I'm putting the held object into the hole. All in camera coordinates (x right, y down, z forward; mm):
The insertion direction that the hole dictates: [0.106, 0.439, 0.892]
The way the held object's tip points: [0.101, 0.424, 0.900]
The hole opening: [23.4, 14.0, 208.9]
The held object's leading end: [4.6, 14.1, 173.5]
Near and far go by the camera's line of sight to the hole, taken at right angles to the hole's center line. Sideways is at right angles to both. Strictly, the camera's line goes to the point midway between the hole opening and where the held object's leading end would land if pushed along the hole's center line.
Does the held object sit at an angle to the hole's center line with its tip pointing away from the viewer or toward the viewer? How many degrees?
away, 1°
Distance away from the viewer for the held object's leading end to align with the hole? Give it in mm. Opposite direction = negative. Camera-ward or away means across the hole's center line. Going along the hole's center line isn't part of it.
14.6
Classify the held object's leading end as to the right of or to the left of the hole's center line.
left
